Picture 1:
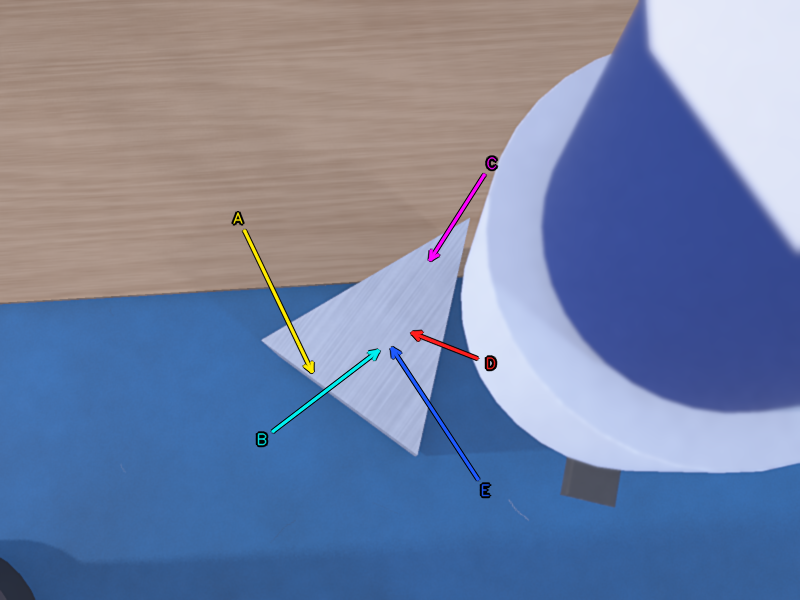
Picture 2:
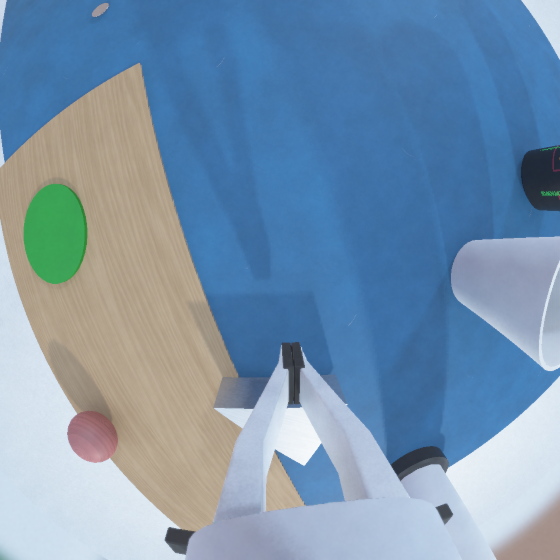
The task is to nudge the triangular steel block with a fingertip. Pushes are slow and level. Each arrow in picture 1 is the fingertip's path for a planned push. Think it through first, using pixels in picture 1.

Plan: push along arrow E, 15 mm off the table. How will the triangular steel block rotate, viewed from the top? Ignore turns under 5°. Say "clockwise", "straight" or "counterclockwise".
Center of mass: (384, 343)
Path: (477, 479) to (392, 348)
Looking along the push, its line passes 2 mm right of the center of mass.
The fingertip meets that side 44° from head-on, so it slides along it, and the force ends up left of the center of mass.
That turns it clockwise.
Answer: clockwise
